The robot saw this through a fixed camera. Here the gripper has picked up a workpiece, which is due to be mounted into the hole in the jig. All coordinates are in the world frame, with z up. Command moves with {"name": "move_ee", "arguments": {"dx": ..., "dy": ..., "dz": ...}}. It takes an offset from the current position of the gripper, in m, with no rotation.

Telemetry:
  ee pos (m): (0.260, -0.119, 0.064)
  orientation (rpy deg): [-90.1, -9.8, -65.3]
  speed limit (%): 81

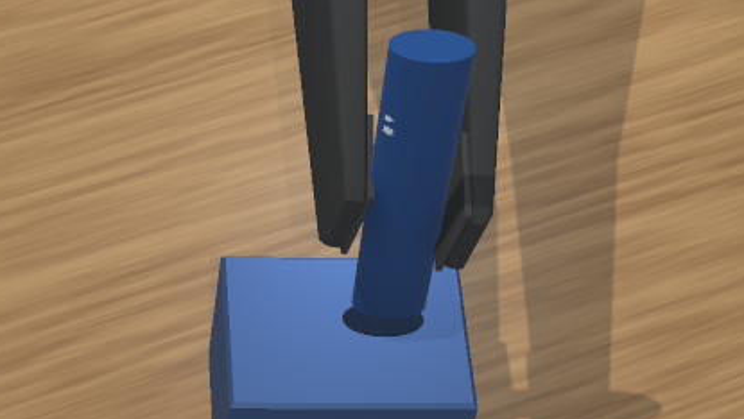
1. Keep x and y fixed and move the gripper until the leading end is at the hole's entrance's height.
{"name": "move_ee", "arguments": {"dx": 0.000, "dy": 0.000, "dz": -0.004}}
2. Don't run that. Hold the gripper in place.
{"name": "move_ee", "arguments": {"dx": 0.000, "dy": 0.000, "dz": 0.000}}
